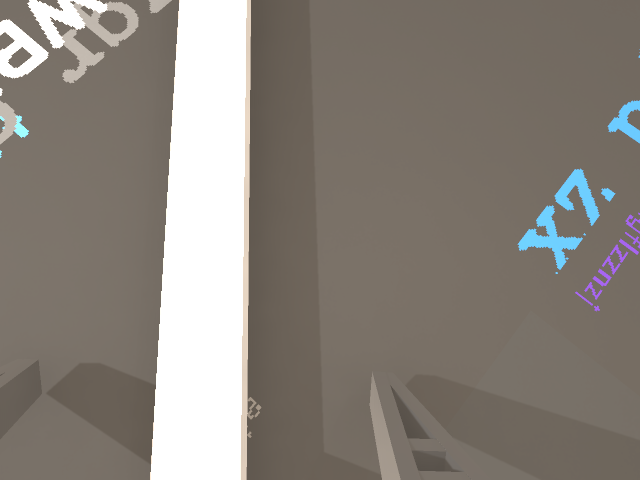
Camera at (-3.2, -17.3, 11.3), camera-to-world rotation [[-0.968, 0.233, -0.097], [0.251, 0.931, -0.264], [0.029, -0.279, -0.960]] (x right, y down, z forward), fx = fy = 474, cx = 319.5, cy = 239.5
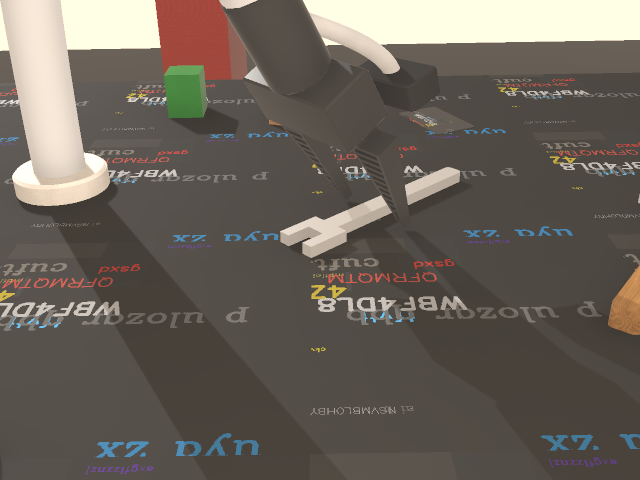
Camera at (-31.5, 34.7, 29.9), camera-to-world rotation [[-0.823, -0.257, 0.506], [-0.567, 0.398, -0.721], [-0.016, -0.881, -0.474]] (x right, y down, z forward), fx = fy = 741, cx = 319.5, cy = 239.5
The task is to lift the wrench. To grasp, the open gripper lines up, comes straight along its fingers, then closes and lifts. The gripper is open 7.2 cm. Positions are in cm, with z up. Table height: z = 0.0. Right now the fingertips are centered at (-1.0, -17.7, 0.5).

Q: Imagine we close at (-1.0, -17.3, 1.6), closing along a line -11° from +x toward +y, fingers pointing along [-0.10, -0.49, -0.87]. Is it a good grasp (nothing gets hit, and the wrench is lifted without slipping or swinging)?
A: No.
